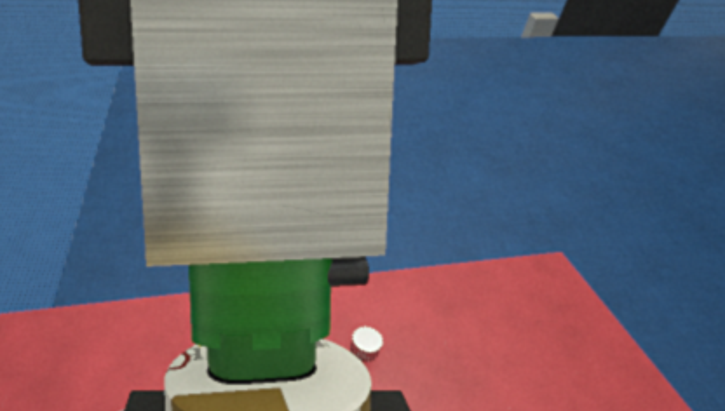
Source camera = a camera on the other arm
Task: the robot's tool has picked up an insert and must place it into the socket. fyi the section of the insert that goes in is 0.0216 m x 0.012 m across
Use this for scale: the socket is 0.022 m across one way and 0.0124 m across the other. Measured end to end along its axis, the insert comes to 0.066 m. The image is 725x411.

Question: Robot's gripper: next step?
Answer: It's lined up and straight, so guide it straight in.
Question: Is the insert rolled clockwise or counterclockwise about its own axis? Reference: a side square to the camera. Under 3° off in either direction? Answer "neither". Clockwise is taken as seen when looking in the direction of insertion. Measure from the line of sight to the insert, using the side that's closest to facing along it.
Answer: counterclockwise
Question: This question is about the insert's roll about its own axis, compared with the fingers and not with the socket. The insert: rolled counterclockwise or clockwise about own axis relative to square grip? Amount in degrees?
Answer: 0.0°
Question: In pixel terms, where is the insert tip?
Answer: [261, 364]
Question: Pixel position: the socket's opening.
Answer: [261, 367]
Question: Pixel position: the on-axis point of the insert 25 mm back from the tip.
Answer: [260, 241]
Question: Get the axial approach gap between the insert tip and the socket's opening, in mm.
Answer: 0.8
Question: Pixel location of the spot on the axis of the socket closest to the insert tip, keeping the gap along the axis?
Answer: [261, 364]
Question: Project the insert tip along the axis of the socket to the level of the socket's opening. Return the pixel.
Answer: [261, 367]
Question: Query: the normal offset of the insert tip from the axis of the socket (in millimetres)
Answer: 0.0
